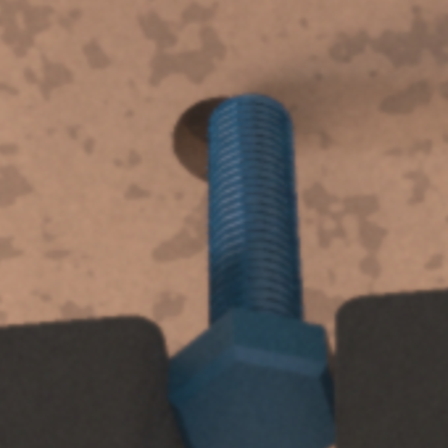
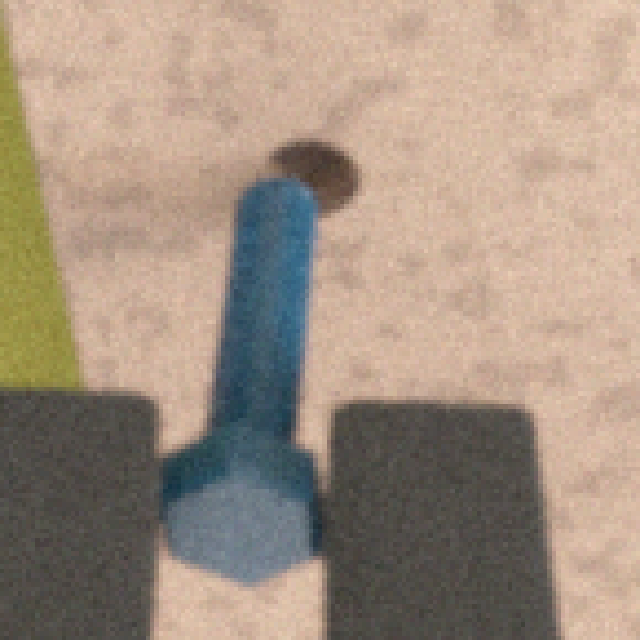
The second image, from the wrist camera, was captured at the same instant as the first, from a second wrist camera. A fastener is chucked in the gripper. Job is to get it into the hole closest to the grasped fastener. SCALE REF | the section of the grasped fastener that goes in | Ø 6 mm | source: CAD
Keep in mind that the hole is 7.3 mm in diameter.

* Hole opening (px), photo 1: (224, 141)
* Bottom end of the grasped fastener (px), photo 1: (250, 127)
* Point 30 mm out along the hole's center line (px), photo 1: (195, 418)
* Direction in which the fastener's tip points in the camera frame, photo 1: [-0.01, -0.53, 0.85]
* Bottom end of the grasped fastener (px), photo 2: (277, 208)
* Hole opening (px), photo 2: (308, 180)
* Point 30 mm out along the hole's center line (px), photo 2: (304, 514)
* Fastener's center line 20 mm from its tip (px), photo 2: (253, 411)
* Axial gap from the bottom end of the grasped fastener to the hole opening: 0.12 cm
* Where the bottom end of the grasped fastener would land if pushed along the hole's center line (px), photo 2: (277, 197)
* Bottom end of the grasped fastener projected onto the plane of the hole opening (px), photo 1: (251, 118)
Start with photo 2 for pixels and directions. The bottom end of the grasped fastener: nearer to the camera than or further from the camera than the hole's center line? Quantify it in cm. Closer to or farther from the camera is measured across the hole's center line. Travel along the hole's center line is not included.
0.16 cm further
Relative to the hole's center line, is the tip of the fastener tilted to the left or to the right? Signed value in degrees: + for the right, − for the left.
+3.2
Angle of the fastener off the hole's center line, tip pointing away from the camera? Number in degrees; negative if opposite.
+2.5
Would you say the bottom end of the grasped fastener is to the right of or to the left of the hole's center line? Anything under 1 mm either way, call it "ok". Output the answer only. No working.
Left
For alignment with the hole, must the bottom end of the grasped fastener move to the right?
Yes
